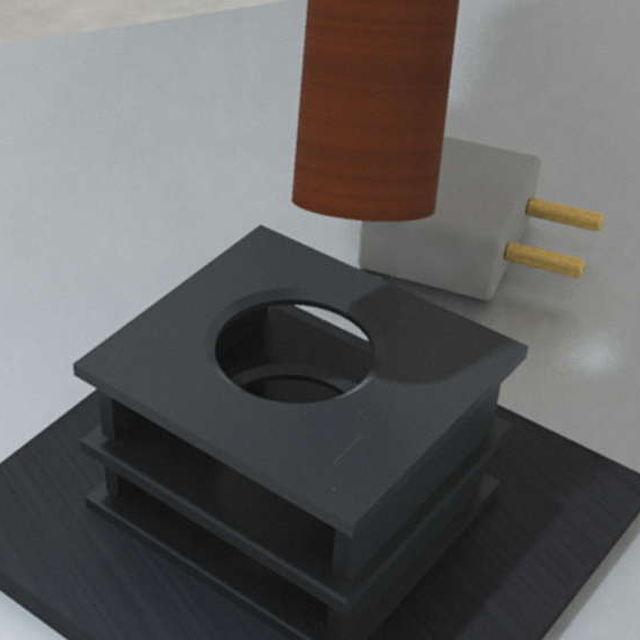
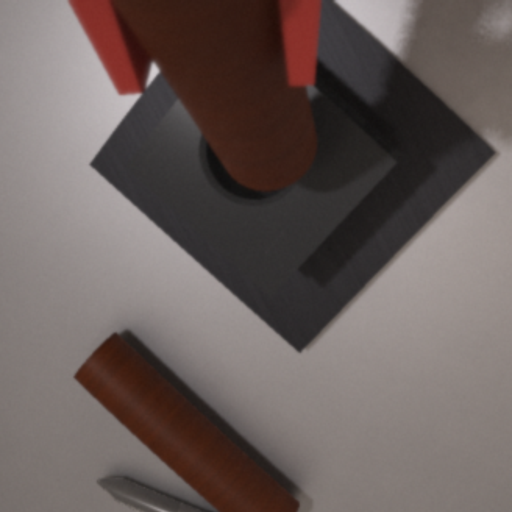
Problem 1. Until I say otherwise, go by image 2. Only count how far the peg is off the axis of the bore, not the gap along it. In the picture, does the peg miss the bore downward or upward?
It misses upward in the picture.

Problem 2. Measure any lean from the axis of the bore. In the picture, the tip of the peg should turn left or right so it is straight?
right

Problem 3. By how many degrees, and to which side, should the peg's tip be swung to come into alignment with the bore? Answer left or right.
5 degrees, right

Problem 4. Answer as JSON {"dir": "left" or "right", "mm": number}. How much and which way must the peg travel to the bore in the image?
{"dir": "left", "mm": 10.0}

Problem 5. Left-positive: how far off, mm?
-10.0 mm

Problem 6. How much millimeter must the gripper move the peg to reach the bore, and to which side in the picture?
10.0 mm to the left

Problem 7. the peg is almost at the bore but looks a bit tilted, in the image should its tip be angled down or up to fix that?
its tip should be angled up.

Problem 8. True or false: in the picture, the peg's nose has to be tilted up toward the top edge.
True

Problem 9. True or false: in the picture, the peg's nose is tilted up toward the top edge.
False
